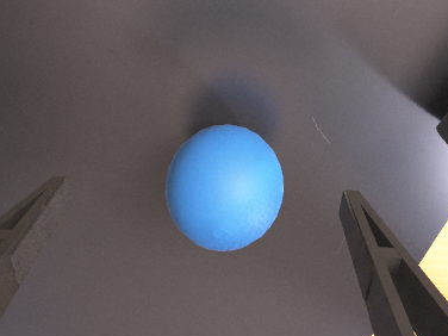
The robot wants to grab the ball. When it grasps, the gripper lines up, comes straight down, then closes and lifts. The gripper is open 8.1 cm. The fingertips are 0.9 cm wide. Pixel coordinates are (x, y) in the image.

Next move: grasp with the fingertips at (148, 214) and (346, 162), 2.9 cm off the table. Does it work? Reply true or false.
true
